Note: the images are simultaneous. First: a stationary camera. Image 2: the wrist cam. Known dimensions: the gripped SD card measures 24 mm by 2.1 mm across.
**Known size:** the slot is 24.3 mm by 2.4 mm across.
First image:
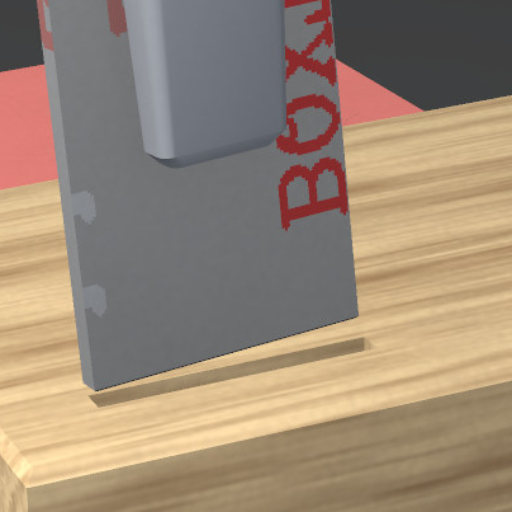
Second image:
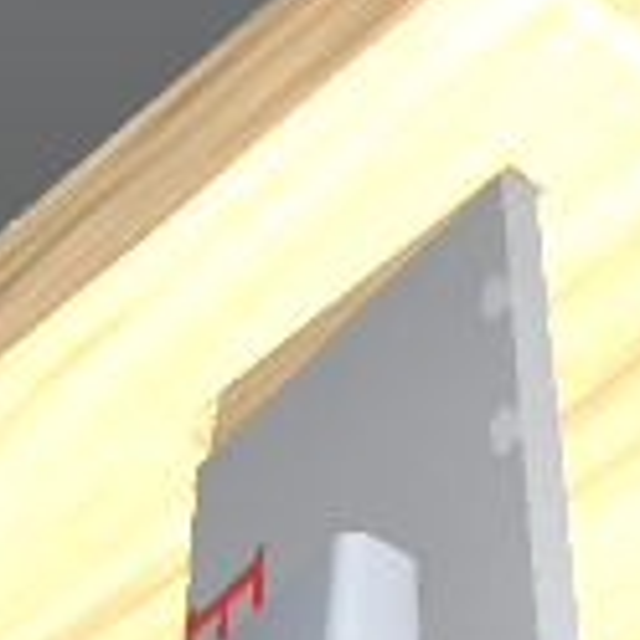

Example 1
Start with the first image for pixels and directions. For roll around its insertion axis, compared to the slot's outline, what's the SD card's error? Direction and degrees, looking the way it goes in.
Counterclockwise 5°
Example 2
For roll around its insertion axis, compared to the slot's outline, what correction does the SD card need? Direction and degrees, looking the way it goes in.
Clockwise 5°
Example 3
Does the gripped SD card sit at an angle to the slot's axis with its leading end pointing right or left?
right
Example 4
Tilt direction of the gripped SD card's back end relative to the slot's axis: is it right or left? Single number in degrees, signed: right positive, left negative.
-4
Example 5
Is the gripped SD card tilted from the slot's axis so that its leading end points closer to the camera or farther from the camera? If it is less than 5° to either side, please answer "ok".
ok
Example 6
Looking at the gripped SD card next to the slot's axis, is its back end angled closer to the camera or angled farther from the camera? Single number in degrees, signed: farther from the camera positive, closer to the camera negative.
4
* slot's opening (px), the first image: (234, 371)
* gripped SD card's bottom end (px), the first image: (223, 351)
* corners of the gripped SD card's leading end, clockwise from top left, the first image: (83, 385), (345, 311), (359, 318), (94, 393)
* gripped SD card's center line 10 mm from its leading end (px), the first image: (211, 232)
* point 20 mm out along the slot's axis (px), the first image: (225, 137)
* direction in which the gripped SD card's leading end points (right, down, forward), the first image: [0.12, 0.95, 0.28]
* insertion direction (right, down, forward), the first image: [0.06, 0.94, 0.34]
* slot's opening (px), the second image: (353, 313)
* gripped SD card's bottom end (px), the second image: (360, 331)
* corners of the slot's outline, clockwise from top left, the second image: (172, 427), (510, 161), (547, 191), (208, 454)
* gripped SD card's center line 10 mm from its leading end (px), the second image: (360, 495)
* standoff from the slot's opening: 2 mm
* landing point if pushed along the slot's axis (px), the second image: (363, 301)
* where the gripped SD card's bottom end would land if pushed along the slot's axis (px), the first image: (224, 374)
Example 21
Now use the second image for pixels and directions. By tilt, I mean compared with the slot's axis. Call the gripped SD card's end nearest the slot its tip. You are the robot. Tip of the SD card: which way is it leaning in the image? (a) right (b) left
b
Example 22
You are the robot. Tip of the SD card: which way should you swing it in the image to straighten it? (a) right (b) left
a
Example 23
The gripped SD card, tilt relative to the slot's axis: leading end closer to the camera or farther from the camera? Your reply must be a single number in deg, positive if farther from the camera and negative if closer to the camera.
-2
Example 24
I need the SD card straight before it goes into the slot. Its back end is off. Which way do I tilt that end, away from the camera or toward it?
Toward the camera.
